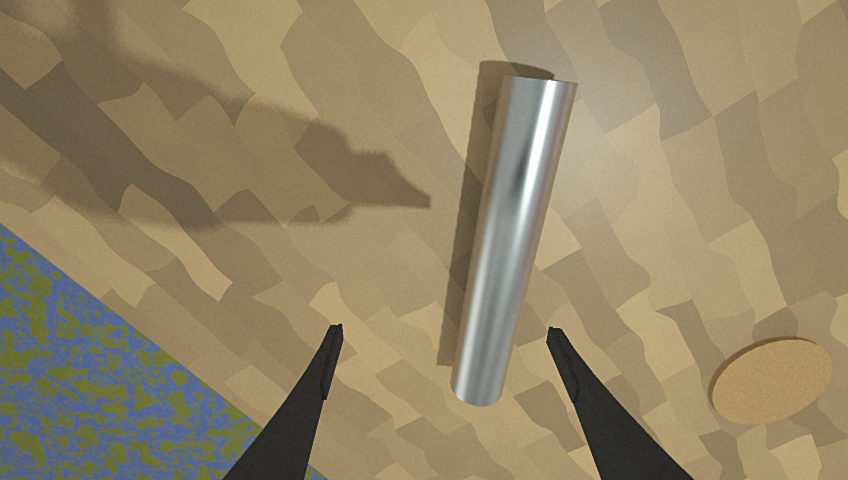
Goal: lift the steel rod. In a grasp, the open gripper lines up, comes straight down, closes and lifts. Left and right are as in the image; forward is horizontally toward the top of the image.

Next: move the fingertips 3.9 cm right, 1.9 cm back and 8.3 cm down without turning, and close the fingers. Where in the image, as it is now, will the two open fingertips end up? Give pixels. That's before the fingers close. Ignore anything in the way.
[437, 269] and [569, 271]

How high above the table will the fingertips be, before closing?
2.9 cm

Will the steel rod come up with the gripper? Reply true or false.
false

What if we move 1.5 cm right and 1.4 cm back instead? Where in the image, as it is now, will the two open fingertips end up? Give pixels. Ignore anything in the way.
[384, 359] and [581, 362]

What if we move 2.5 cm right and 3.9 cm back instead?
[408, 404] and [592, 407]
